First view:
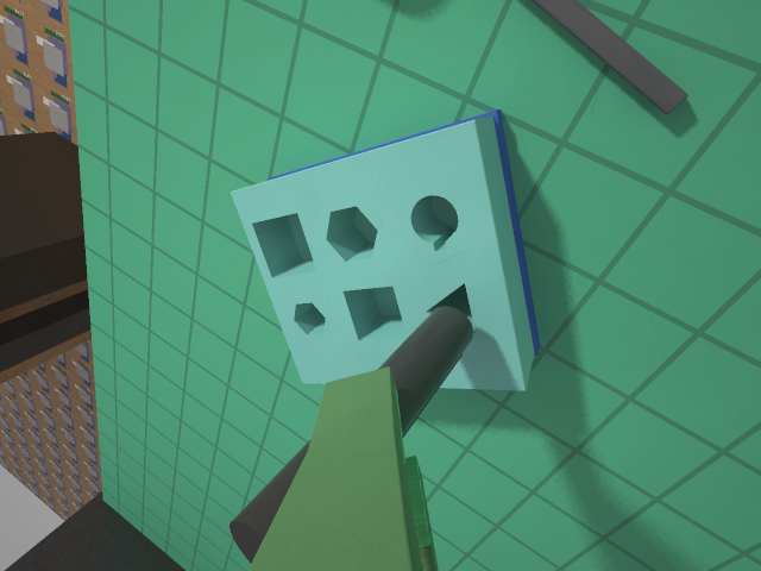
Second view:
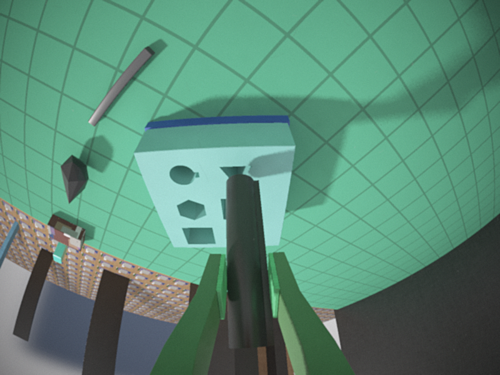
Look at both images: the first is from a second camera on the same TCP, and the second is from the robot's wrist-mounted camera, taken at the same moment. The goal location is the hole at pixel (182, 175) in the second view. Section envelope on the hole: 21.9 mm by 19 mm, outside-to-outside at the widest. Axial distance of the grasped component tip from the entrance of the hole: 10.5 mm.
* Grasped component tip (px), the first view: (450, 327)
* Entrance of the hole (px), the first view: (434, 220)
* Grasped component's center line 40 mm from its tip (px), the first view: (399, 388)
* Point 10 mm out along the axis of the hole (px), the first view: (425, 227)
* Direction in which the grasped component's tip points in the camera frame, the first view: [0.54, -0.41, 0.74]
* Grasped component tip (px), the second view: (240, 183)
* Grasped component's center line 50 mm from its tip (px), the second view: (243, 255)
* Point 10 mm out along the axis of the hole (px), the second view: (179, 185)
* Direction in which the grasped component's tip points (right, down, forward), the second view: [-0.06, -0.79, 0.60]
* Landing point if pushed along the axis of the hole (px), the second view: (239, 172)
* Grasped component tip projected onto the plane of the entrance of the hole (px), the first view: (457, 315)

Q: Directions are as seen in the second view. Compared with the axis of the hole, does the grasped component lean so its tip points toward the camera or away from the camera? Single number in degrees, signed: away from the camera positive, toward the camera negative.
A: -7.8

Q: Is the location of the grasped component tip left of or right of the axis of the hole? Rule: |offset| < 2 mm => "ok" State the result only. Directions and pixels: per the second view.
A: Right

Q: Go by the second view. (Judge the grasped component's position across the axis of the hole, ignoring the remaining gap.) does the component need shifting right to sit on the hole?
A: no

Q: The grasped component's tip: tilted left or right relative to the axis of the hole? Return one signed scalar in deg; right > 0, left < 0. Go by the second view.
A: -2.7

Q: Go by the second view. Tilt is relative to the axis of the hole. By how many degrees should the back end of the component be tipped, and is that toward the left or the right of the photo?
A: 2.7°, toward the left.

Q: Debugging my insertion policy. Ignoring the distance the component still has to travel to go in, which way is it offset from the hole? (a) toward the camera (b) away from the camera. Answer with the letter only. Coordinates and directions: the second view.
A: a

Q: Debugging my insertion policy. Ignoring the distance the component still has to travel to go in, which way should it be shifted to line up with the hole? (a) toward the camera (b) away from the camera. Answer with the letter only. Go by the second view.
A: b

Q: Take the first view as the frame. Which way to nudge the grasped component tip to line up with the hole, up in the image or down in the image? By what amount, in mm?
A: Up, 39 mm

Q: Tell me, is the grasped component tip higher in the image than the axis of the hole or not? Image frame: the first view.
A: No
